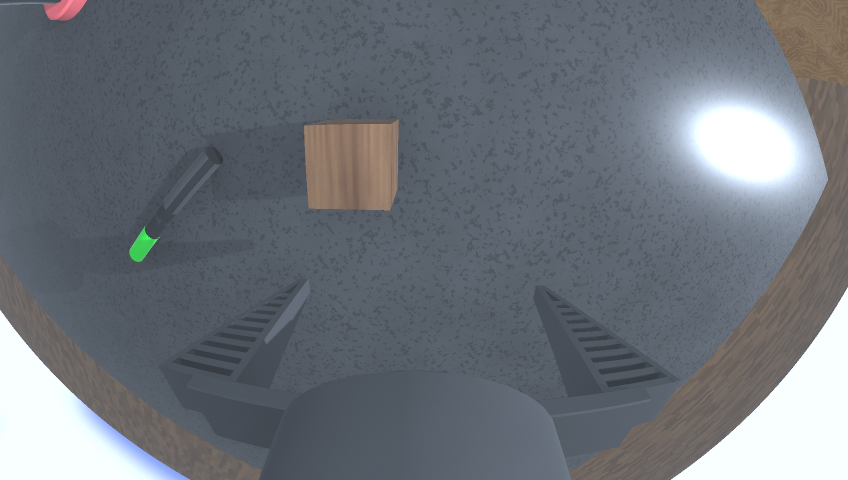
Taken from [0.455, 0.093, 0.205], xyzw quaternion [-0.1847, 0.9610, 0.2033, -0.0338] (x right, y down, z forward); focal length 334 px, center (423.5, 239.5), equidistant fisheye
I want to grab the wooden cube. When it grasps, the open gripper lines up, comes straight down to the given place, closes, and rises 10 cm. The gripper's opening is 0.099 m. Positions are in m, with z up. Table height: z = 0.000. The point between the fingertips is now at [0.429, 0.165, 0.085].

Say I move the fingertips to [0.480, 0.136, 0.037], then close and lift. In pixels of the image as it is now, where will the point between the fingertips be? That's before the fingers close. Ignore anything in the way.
[350, 162]

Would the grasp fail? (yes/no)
no
